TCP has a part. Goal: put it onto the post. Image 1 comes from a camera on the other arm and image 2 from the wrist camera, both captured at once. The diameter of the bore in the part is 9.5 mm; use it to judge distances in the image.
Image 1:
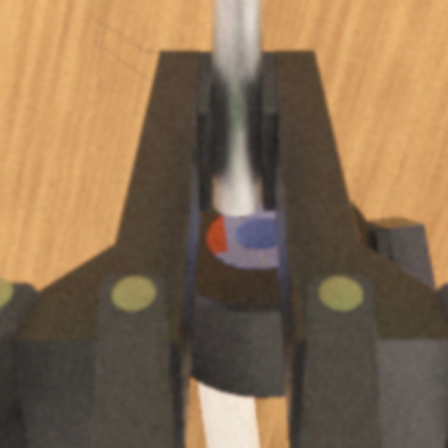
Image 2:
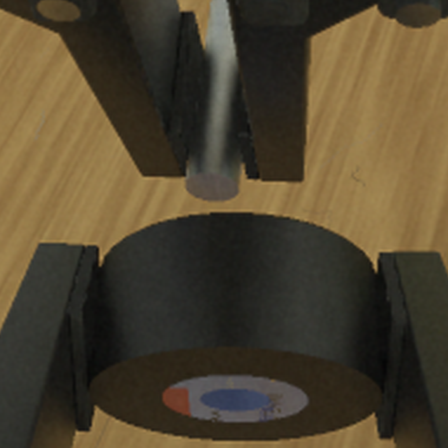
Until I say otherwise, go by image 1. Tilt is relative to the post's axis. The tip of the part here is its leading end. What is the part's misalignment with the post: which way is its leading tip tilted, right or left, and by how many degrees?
Left, 4.2 degrees
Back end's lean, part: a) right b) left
a
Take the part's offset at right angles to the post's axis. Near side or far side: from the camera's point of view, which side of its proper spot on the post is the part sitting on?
Far side
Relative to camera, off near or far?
Far
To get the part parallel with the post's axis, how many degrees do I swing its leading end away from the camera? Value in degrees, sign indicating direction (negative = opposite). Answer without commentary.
1.3
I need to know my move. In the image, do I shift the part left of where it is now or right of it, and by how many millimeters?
Left of it, 4 mm
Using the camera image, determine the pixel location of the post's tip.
x=237, y=202
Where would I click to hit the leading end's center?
x=260, y=233
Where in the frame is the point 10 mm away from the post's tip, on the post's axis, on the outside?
x=237, y=253
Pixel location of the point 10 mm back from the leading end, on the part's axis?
x=264, y=278
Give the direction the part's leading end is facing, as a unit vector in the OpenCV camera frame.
[-0.07, -0.93, -0.36]
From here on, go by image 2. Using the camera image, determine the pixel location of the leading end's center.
x=237, y=275
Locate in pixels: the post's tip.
x=211, y=187
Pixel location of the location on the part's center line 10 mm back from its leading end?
x=236, y=340
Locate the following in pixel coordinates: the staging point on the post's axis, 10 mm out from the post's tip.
x=204, y=249
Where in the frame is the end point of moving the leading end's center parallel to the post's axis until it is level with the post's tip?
x=244, y=211
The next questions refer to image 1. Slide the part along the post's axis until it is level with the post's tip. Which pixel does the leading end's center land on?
x=261, y=181
